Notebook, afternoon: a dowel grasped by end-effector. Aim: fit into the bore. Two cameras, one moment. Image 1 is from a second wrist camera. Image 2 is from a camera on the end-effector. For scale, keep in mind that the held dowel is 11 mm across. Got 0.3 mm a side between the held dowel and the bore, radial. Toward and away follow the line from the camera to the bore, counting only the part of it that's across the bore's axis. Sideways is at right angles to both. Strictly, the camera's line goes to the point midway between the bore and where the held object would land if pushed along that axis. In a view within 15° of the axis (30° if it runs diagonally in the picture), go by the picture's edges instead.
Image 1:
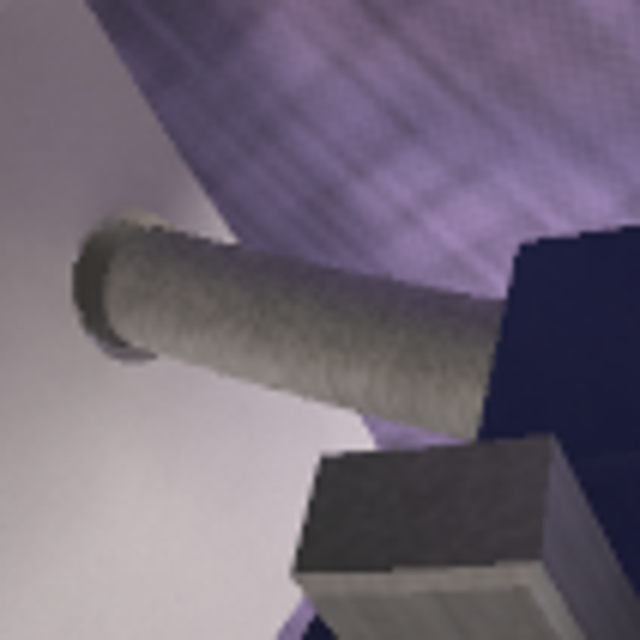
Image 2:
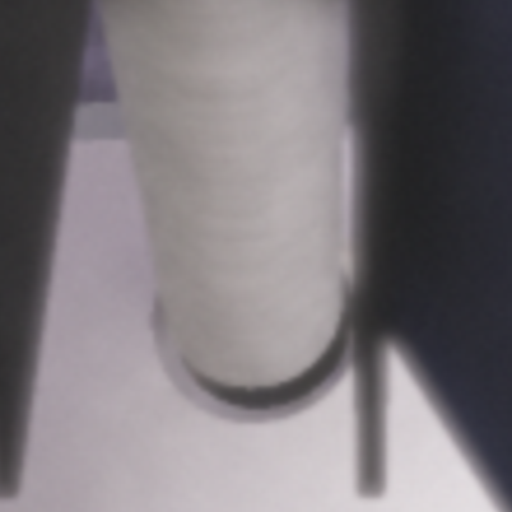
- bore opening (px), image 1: (134, 285)
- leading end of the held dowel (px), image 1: (151, 287)
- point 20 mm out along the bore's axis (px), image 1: (287, 301)
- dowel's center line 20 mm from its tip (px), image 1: (325, 334)
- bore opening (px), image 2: (260, 310)
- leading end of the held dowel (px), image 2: (252, 296)
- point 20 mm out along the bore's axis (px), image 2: (189, 186)
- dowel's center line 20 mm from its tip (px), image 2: (241, 171)
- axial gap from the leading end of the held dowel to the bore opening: 2.4 mm
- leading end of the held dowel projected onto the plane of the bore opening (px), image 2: (260, 310)
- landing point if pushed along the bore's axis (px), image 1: (134, 285)
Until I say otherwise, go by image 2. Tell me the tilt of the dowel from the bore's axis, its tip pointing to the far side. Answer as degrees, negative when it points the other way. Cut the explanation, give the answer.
5.4
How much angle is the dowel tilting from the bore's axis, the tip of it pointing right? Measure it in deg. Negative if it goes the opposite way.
-7.9
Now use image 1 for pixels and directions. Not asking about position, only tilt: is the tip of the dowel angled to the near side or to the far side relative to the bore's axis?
near side
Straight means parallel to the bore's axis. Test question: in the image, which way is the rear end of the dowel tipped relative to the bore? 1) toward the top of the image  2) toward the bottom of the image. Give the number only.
2
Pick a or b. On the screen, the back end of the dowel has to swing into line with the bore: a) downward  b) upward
b
